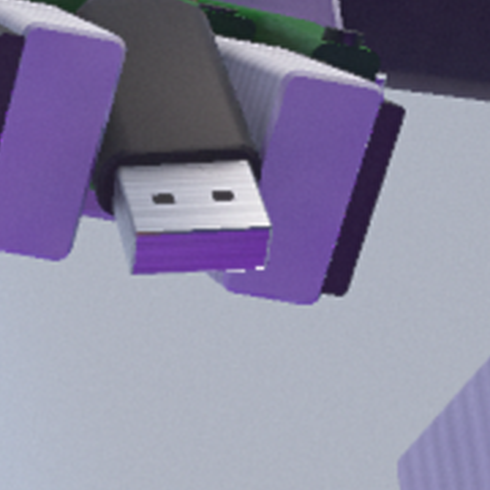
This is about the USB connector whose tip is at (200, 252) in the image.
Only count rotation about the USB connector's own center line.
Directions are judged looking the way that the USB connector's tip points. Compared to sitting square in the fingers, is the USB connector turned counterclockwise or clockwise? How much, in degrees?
15 degrees clockwise

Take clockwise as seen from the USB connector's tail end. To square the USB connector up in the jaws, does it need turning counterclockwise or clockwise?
counterclockwise
